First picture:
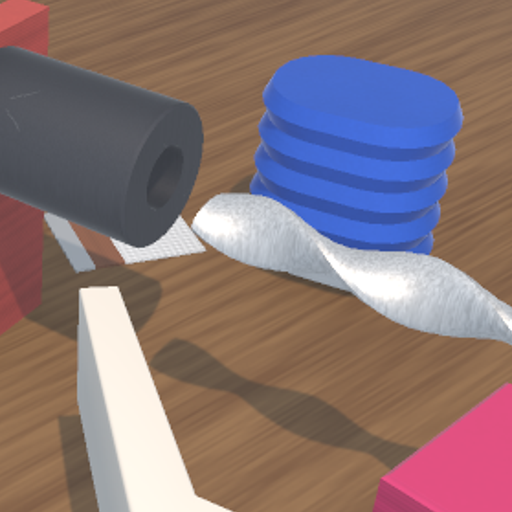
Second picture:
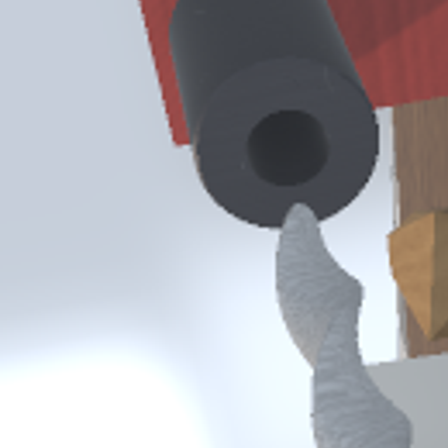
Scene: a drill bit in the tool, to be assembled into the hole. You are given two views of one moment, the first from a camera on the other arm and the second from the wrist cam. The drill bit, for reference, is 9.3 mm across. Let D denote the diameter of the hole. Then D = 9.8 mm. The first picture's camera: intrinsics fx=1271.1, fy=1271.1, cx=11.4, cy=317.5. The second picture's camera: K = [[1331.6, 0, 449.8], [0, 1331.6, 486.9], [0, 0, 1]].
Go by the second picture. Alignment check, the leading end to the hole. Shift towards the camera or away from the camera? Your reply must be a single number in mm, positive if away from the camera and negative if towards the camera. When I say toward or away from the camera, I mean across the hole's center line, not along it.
-5.5
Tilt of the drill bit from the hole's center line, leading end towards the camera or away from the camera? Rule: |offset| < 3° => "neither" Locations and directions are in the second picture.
neither
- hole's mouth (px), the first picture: (165, 177)
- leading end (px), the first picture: (208, 212)
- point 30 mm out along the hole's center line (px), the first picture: (359, 248)
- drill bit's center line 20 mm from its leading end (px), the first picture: (344, 263)
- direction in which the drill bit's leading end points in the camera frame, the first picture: [-0.79, -0.37, 0.49]
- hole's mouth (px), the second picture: (288, 148)
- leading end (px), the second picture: (303, 238)
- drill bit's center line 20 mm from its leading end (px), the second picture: (335, 341)
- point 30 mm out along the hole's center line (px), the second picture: (334, 292)
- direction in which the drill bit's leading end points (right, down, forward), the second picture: [-0.24, -0.66, 0.71]
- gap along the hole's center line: 10.5 mm
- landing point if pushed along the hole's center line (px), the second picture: (289, 192)
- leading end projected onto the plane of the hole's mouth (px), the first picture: (144, 188)
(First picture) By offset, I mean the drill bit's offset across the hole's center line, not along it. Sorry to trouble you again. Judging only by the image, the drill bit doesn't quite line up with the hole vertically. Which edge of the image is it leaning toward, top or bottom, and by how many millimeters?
Bottom, 2.5 mm
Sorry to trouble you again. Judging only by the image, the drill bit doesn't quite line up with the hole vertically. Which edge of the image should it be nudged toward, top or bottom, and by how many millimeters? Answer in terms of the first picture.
Top, 2.5 mm
